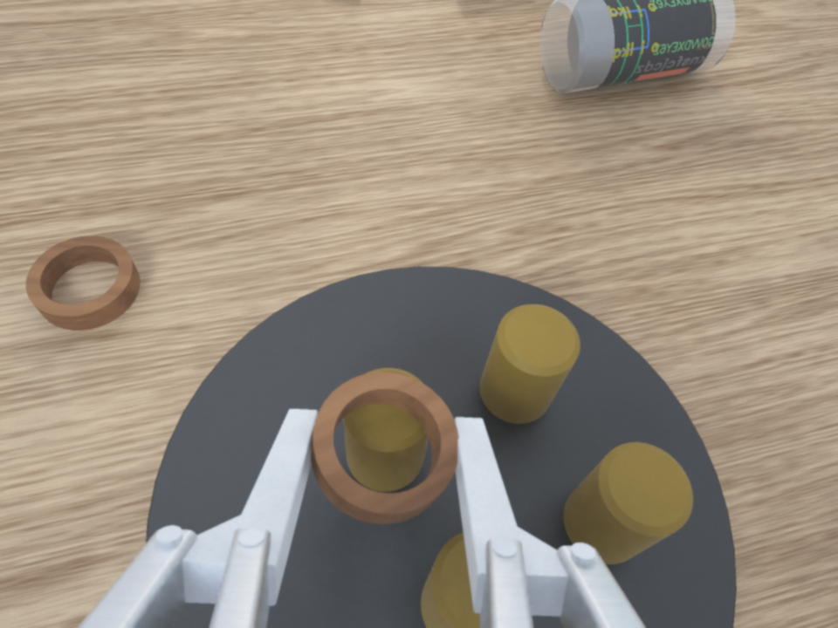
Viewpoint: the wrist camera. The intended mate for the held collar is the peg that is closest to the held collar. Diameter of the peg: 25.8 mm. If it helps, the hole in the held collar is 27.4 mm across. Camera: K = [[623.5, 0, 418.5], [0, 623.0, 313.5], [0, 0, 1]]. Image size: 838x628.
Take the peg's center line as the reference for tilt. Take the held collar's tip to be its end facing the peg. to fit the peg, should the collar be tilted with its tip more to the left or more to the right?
right
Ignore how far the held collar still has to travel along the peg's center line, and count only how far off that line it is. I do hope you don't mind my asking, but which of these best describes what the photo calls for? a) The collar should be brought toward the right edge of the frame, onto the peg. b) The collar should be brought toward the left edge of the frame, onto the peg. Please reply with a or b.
a
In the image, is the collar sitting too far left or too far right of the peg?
Left
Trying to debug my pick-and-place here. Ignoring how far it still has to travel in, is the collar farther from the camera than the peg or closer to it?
Closer
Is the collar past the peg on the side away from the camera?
No
